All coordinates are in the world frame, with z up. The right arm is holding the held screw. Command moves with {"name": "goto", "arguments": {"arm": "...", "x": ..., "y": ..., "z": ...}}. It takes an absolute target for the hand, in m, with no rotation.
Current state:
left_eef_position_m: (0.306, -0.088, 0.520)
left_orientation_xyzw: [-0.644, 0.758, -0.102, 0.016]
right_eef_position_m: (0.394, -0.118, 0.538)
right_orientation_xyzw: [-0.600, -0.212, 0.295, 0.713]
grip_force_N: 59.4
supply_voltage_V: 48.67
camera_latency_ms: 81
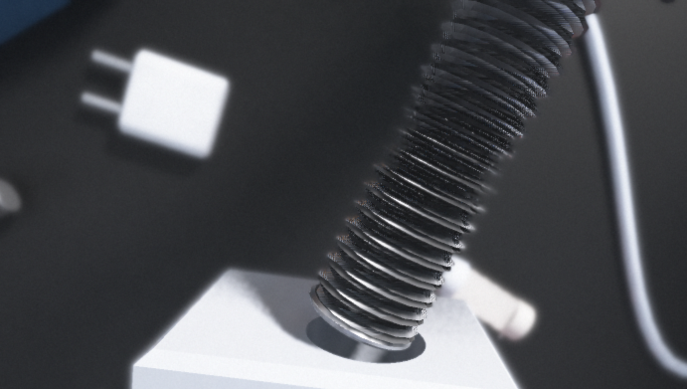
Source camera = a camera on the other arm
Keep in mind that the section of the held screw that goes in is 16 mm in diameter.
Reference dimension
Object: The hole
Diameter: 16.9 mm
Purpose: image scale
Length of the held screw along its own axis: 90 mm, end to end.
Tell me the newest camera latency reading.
81 ms
